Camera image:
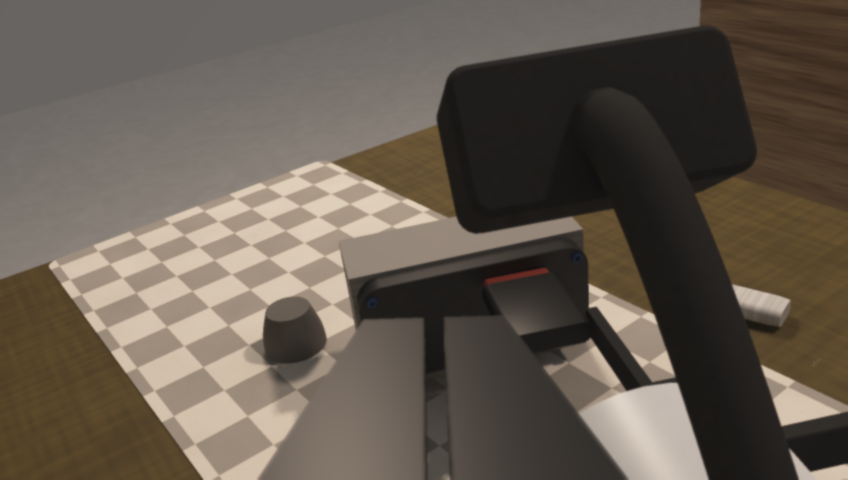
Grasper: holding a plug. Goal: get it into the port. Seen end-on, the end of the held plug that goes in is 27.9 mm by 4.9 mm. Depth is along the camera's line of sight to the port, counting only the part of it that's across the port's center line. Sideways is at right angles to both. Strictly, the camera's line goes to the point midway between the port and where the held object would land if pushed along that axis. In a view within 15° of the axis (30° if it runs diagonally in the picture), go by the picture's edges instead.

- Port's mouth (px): [514, 276]
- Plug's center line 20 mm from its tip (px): [529, 301]
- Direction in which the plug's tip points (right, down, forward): [-0.16, -0.42, 0.89]
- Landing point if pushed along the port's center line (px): [515, 277]
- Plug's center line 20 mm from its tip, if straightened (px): [531, 302]

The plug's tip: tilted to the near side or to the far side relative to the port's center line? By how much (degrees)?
3 degrees to the far side

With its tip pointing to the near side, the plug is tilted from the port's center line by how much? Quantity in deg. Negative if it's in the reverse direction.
-3

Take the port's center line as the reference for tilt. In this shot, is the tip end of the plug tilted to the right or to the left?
It's tilted to the right.

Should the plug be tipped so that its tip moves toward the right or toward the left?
Its tip should move toward the left.
